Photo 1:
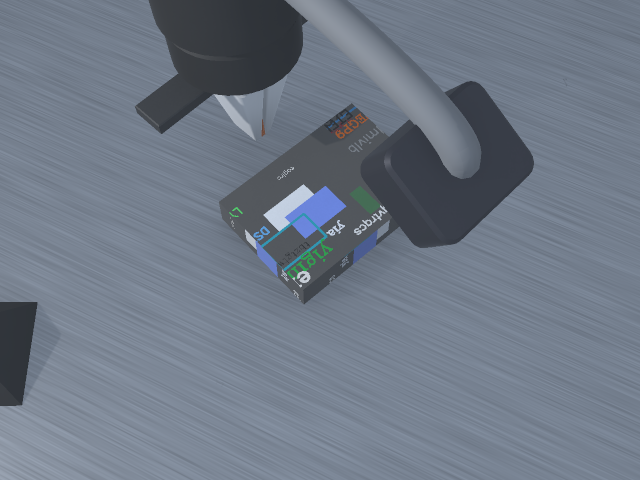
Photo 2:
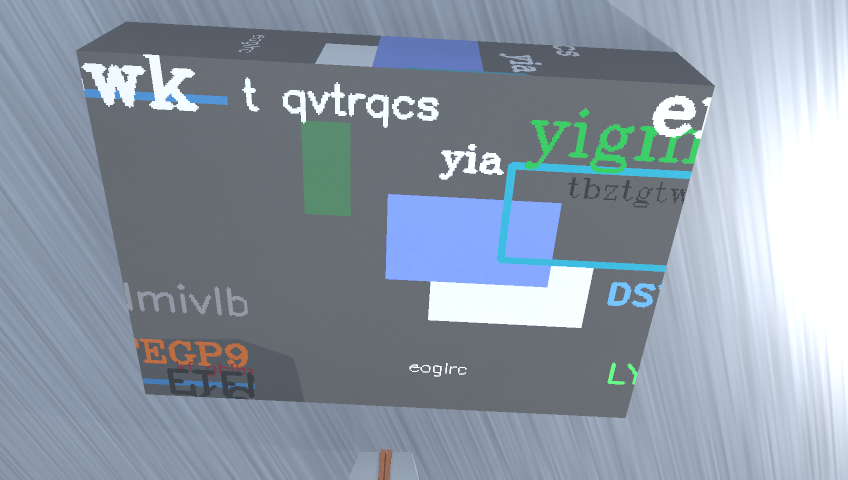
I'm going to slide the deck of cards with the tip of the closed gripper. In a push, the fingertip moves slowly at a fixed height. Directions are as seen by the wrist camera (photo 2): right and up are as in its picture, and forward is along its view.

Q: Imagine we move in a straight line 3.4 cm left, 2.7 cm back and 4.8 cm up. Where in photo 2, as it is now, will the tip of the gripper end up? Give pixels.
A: (174, 241)

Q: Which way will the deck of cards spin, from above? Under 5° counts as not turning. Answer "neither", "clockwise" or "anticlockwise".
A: clockwise
